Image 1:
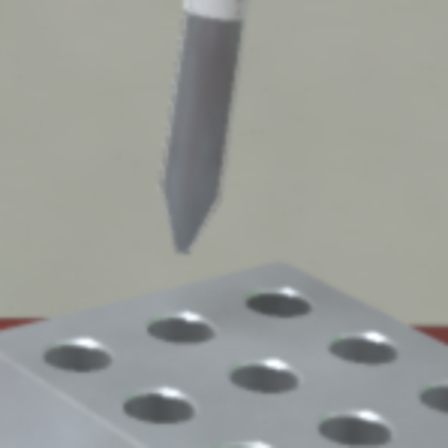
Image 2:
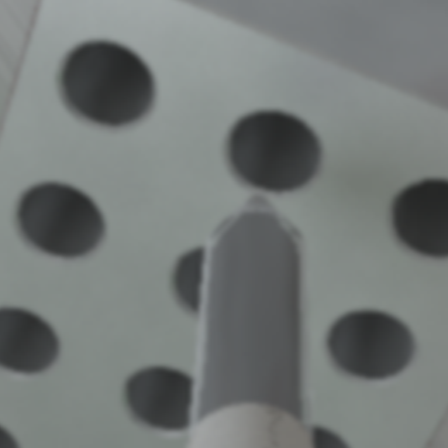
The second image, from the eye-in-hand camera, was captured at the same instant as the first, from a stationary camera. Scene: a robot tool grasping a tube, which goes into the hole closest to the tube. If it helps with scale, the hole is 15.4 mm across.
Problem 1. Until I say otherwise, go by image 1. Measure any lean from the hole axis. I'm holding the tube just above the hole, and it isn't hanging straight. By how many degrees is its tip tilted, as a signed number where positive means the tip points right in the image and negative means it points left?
-5°

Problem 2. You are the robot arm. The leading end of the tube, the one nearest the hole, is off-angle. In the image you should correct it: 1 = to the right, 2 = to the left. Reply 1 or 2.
1

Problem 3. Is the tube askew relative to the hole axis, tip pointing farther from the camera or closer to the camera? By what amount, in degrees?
Closer, 8 degrees

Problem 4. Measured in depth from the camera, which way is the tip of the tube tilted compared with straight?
Toward the camera
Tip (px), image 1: [181, 251]
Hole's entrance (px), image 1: [181, 328]
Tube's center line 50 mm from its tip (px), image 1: [212, 34]
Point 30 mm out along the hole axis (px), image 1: [187, 203]
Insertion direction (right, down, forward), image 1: [-0.03, 0.98, 0.19]
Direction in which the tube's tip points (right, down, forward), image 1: [-0.13, 0.99, 0.07]
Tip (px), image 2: [257, 205]
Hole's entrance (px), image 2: [273, 154]
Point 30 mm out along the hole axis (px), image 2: [239, 254]
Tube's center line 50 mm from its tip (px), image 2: [251, 424]
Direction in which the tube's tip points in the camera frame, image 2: [-0.01, -0.52, 0.85]
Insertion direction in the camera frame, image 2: [0.15, -0.50, 0.85]
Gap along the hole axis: 18.0 mm
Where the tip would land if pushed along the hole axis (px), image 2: [276, 149]
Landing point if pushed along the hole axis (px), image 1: [178, 326]
